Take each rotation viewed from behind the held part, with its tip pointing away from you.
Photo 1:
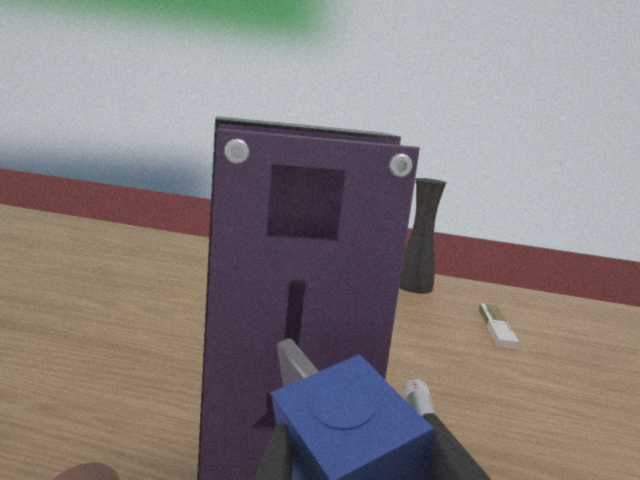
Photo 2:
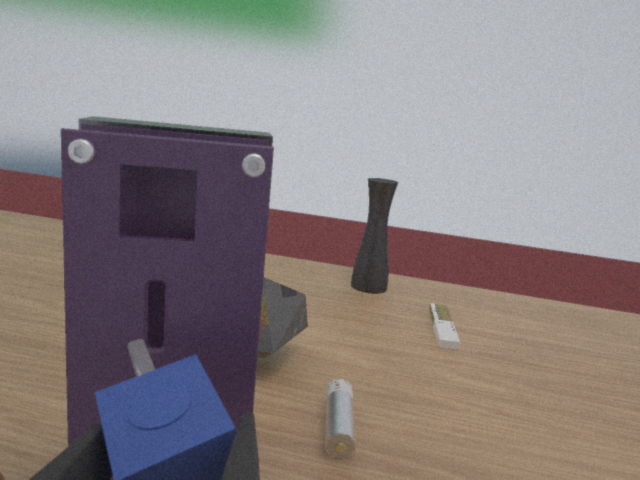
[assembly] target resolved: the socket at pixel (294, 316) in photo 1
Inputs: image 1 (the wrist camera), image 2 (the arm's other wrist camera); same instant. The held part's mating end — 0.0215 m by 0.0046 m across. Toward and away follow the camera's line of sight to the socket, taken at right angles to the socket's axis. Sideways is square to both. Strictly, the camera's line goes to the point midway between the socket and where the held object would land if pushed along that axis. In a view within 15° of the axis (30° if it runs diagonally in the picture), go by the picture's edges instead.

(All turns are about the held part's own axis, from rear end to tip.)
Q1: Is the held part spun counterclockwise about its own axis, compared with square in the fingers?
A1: yes
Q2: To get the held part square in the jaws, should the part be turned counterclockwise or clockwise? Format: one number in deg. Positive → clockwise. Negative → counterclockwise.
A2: 2
